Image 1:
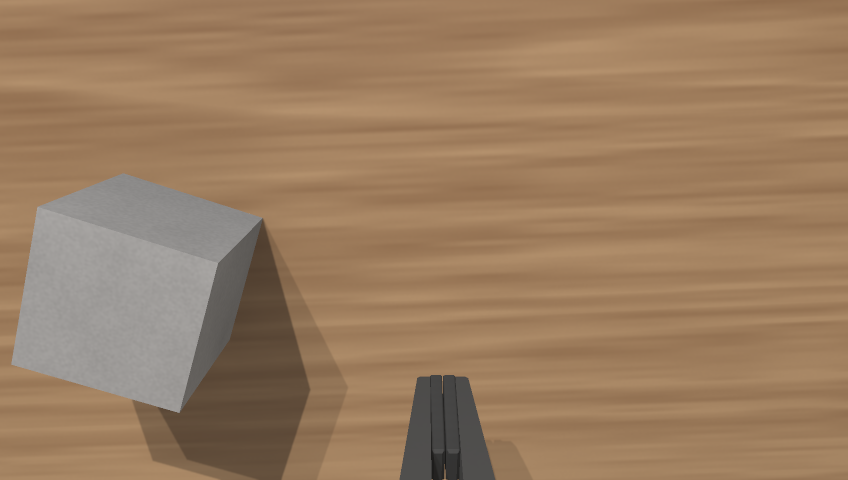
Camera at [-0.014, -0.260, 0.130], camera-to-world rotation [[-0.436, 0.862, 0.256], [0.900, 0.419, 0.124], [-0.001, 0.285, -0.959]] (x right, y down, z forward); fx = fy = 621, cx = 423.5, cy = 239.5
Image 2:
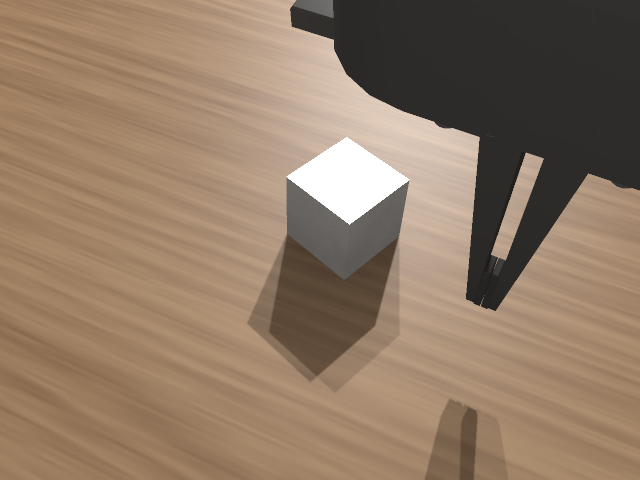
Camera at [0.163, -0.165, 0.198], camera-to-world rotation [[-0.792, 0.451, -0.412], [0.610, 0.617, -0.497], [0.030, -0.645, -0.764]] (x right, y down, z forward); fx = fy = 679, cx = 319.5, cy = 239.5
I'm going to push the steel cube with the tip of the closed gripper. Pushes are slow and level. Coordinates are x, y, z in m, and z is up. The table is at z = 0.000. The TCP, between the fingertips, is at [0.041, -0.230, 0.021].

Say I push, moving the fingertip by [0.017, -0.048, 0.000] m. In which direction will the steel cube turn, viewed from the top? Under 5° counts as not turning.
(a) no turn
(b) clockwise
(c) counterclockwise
b
